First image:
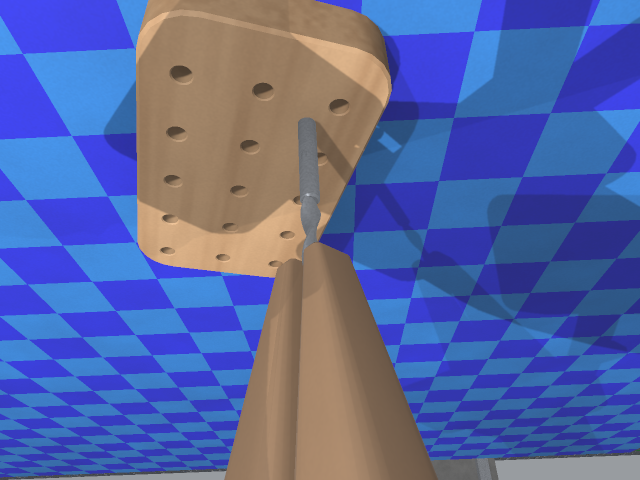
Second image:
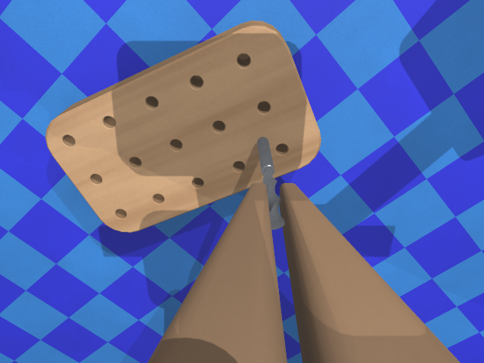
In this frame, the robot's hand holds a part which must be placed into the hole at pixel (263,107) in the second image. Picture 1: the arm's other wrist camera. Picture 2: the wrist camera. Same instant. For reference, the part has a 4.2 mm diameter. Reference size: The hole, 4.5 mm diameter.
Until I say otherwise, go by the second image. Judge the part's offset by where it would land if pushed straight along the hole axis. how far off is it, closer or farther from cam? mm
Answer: farther, 12.2 mm

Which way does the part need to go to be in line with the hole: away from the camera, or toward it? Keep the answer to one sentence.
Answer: It needs to go toward the camera.

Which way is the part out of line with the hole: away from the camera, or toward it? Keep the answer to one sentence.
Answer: It is out of line away from the camera.

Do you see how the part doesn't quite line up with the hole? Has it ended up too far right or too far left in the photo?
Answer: It's ended up too far left.
